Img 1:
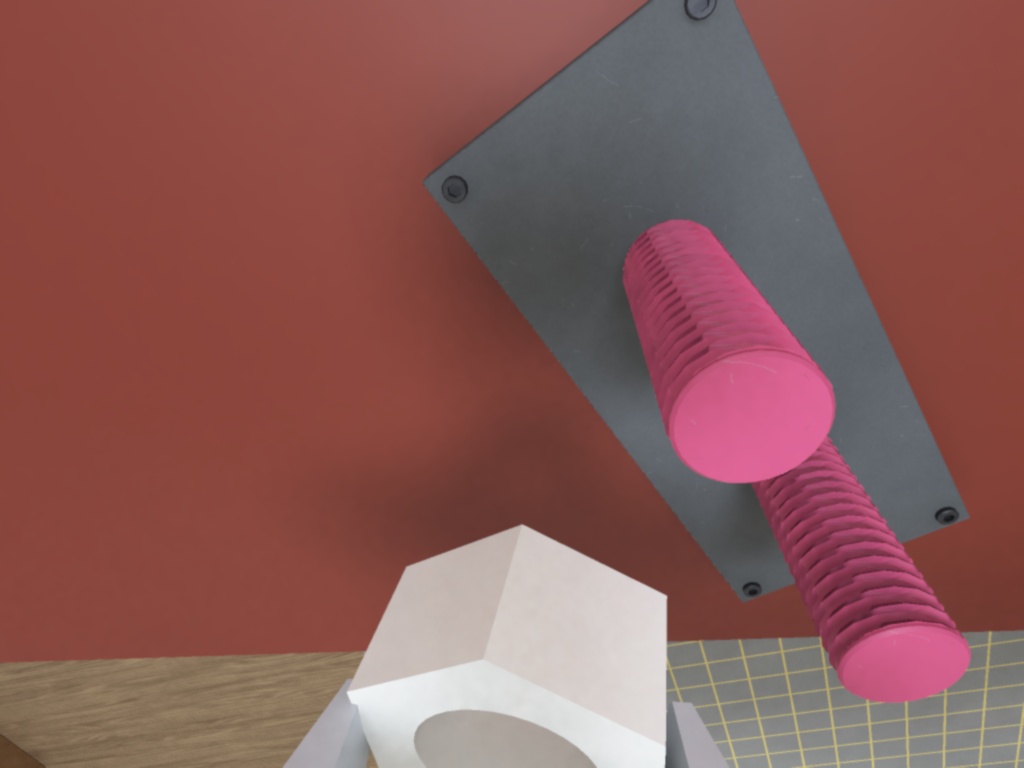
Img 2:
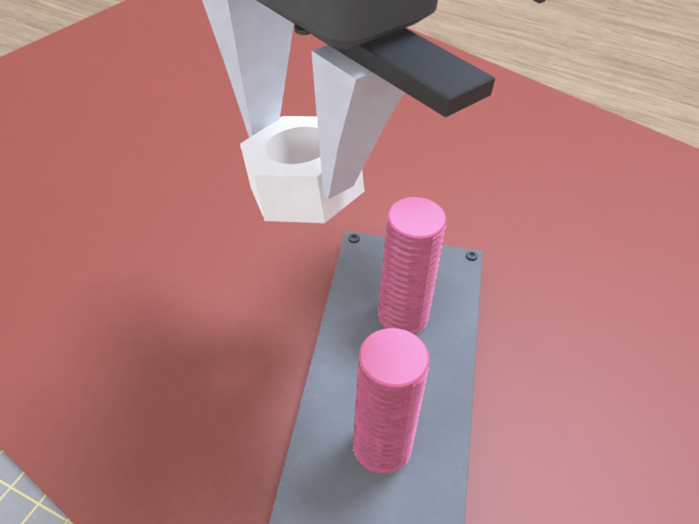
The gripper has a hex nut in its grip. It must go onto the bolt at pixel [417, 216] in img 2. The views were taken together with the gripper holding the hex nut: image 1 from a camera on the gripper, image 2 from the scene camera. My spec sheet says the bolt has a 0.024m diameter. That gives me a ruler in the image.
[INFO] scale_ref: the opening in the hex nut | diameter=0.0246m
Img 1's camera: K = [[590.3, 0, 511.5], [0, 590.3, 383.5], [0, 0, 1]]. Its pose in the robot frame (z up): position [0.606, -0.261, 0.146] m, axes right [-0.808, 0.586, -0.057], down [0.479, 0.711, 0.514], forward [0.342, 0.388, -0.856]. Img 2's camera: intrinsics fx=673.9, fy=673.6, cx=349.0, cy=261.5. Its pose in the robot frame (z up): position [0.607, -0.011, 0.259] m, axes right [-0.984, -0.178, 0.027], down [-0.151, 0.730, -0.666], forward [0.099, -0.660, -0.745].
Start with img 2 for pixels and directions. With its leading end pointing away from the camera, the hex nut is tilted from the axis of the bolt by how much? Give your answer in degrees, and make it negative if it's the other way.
-5.6

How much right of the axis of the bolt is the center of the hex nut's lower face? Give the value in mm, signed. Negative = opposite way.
-43.0

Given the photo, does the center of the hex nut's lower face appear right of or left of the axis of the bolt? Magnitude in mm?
43.0 mm left

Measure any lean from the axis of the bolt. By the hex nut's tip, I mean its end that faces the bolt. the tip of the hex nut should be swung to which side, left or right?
left

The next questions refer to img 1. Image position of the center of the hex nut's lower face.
(536, 627)

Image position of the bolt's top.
(751, 424)

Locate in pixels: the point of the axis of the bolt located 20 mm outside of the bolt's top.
(802, 524)

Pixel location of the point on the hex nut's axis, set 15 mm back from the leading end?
(515, 724)

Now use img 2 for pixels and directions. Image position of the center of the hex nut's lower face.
(306, 190)

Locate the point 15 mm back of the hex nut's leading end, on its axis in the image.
(300, 157)

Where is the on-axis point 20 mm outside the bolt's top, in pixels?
(422, 177)

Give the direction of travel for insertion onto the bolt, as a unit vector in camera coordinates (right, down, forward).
[-0.03, 0.67, 0.75]

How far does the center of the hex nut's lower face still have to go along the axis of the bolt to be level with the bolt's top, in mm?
12.3 mm

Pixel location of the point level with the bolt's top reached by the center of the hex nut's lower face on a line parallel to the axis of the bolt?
(307, 213)

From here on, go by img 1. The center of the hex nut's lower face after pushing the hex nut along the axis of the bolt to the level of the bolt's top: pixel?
(537, 566)
